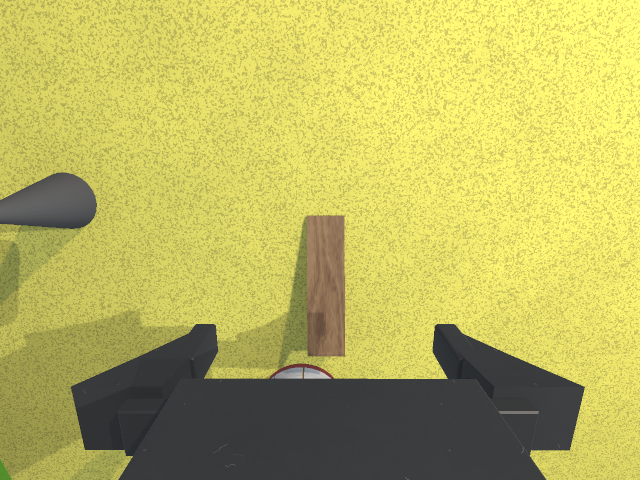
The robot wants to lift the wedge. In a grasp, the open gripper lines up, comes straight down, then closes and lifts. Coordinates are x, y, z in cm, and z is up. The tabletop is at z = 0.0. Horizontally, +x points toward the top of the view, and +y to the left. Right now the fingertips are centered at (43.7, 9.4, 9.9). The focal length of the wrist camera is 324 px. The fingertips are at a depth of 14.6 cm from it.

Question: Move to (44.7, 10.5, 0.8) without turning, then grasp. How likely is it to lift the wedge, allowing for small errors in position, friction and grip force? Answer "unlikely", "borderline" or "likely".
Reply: borderline

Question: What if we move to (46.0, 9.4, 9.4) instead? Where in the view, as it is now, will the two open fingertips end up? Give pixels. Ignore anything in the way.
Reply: (216, 285) and (433, 285)

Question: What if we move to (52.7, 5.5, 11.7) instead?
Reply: (298, 120) and (595, 121)
